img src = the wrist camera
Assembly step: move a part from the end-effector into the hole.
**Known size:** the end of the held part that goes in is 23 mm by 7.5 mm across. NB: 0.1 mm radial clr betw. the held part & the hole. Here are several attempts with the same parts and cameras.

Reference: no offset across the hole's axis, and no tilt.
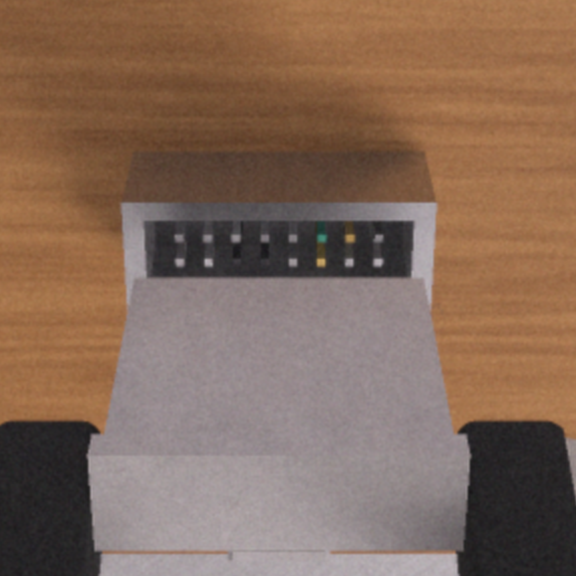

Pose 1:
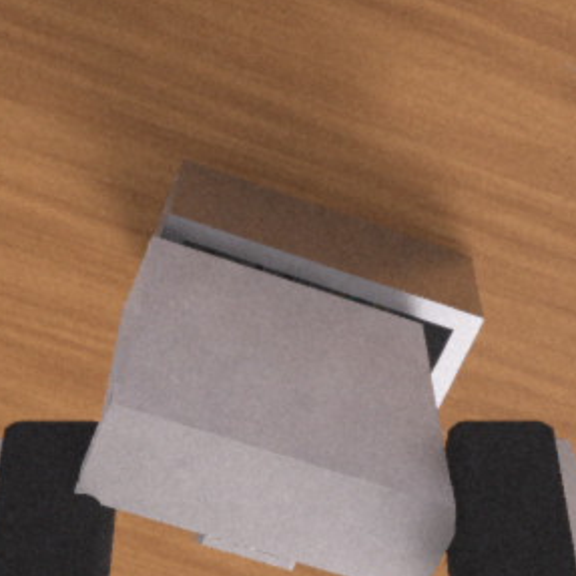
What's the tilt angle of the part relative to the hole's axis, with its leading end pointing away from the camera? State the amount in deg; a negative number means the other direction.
-1
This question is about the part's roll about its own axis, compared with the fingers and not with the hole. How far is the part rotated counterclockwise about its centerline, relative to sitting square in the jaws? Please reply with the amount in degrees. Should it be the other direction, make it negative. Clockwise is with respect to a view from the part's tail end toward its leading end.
-21
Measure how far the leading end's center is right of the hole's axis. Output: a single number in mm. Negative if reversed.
-2.6
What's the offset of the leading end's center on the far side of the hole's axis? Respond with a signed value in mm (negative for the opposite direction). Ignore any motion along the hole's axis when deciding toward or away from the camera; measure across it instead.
-0.9
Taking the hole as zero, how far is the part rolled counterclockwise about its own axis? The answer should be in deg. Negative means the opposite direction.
-1
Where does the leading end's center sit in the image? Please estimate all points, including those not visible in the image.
(272, 315)
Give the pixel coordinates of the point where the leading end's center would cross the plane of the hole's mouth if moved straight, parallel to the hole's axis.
(273, 311)
